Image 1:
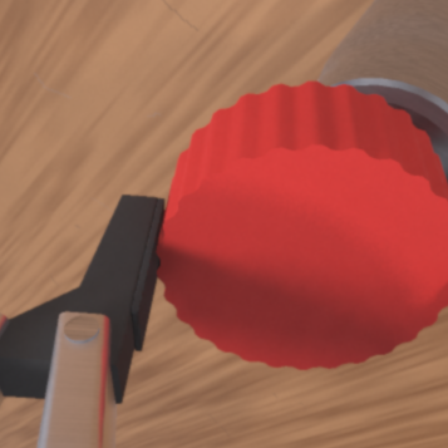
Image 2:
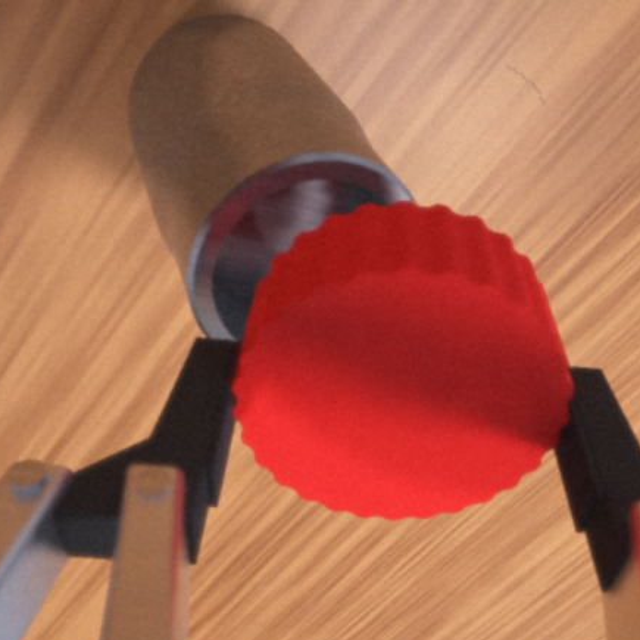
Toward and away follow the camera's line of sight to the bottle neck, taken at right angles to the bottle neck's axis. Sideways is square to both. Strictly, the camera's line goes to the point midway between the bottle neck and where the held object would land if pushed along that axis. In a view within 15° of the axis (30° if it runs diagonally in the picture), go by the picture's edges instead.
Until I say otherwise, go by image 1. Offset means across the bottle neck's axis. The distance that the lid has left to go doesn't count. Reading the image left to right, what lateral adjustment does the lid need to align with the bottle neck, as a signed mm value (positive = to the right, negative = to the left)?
+10 mm

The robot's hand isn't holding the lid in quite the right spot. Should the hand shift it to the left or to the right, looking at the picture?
It should shift it to the right.

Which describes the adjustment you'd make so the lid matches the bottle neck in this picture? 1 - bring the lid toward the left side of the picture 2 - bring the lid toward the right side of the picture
2

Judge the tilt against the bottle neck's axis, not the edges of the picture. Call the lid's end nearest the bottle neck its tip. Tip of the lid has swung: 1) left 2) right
1
